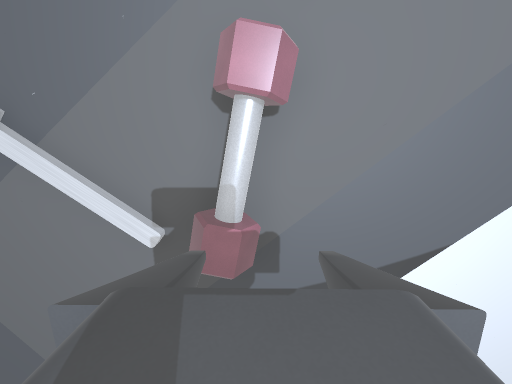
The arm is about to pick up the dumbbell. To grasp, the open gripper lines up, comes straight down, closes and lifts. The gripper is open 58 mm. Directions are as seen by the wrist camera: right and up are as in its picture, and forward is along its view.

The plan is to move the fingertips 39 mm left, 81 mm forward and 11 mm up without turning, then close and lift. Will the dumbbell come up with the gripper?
No.

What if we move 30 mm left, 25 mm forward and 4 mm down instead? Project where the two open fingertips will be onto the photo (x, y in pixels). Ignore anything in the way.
(166, 249) and (260, 250)

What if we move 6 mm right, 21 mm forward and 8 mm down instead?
(223, 258) and (319, 259)
